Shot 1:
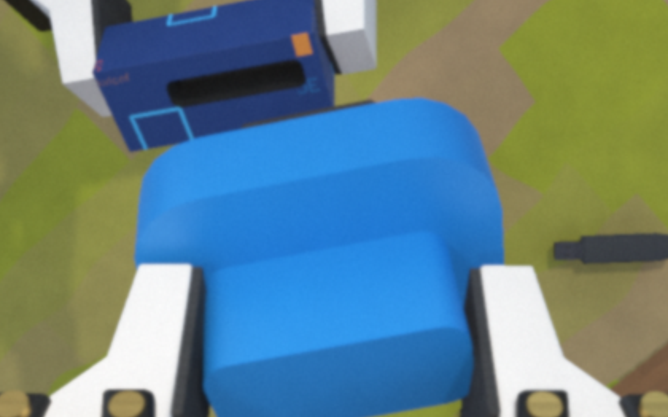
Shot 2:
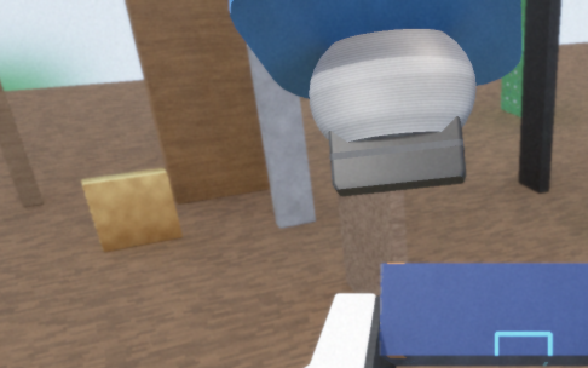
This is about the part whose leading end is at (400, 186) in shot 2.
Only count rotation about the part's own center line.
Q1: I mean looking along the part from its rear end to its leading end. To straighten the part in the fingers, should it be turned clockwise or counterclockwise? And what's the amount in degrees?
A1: 9.7 deg clockwise
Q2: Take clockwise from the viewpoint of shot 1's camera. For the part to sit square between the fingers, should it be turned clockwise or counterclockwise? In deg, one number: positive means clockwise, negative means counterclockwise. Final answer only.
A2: +9.7
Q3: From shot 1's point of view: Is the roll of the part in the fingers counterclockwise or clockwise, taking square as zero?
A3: Counterclockwise
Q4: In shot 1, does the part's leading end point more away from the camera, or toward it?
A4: Away
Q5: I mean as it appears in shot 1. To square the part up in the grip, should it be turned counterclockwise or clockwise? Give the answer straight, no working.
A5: Clockwise
